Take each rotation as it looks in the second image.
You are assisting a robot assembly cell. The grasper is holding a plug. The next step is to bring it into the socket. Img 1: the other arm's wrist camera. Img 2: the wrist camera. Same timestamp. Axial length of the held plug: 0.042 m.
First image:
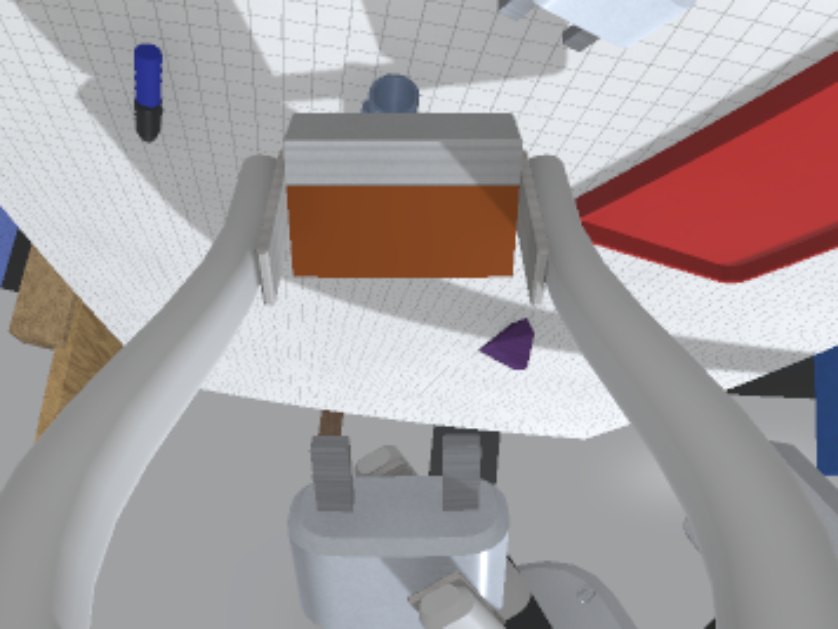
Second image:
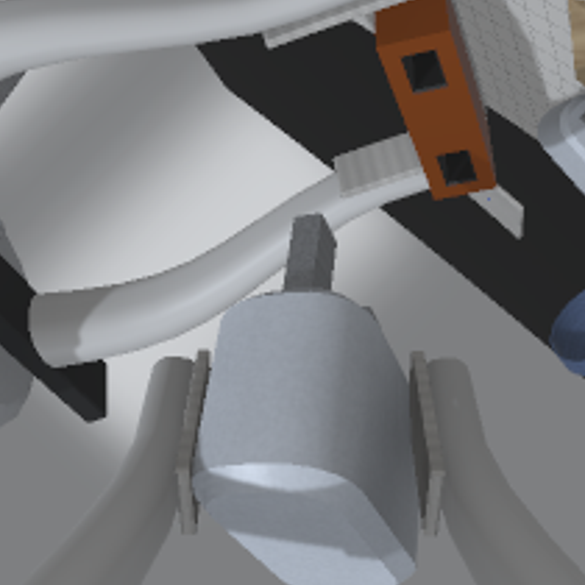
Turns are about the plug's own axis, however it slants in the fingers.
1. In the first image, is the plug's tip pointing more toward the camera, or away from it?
Toward
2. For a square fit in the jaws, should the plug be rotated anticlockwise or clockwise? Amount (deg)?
20° clockwise
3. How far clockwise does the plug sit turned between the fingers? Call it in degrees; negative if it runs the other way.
-20
